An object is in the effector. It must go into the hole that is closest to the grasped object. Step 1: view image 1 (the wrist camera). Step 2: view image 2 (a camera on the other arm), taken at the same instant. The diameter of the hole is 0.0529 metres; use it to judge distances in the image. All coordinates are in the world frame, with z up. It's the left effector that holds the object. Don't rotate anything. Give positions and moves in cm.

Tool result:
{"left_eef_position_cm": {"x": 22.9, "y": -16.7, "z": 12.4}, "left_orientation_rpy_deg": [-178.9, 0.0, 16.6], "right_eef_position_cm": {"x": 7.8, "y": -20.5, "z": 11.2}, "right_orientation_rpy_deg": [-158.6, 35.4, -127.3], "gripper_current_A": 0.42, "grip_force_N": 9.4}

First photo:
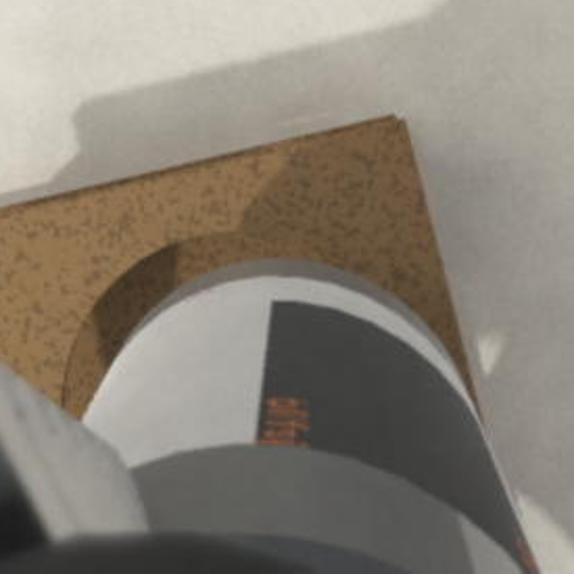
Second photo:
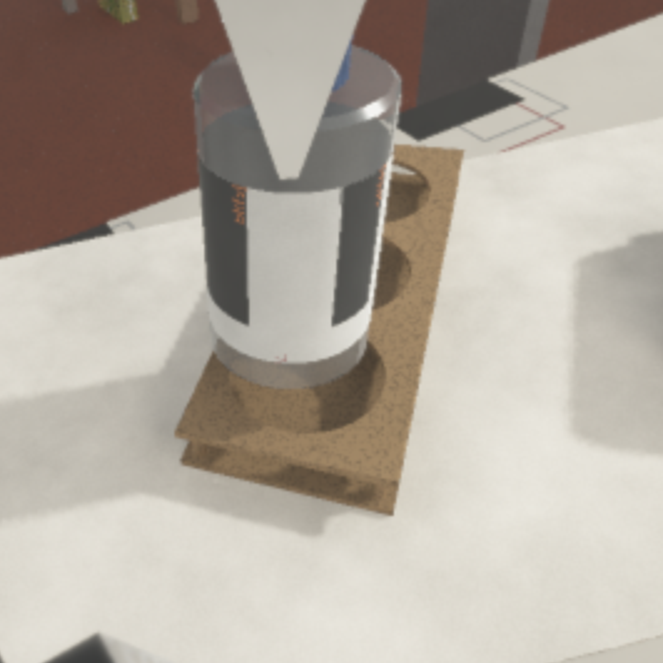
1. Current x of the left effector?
22.9 cm
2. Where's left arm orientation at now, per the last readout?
[-178.9, 0.0, 16.6]
